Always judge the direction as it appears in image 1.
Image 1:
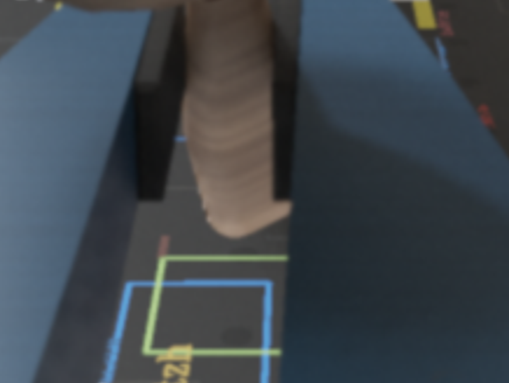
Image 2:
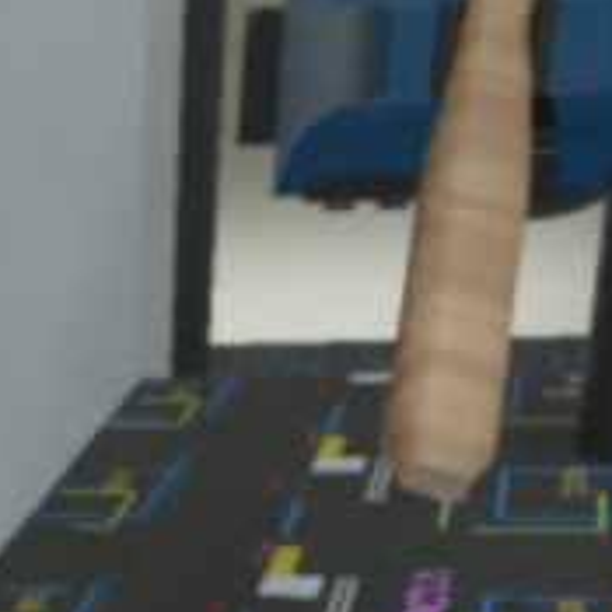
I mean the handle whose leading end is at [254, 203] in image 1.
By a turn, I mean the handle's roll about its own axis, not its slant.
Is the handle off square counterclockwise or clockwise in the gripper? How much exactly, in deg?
Counterclockwise, 26°
